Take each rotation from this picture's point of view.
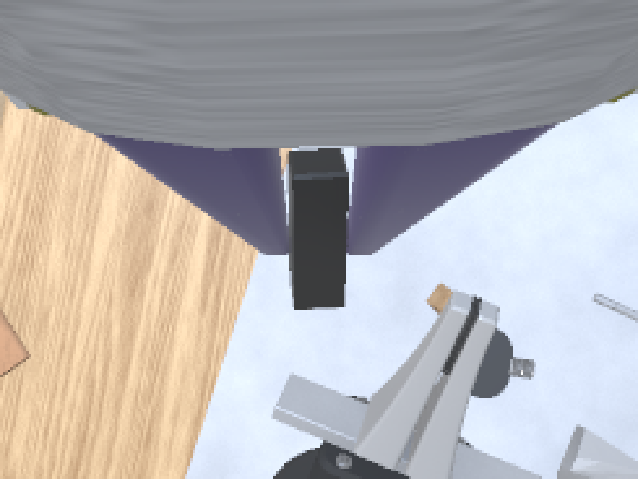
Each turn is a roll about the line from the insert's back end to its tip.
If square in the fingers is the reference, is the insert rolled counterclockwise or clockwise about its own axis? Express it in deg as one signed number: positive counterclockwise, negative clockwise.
+6
